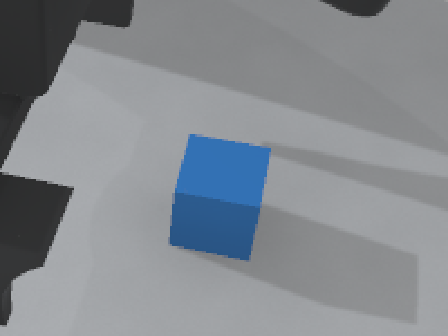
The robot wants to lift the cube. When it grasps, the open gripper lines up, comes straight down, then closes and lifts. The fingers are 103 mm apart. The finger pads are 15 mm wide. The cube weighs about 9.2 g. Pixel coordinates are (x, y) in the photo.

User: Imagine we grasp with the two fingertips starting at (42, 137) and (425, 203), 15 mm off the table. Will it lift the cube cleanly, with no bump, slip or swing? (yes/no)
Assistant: yes
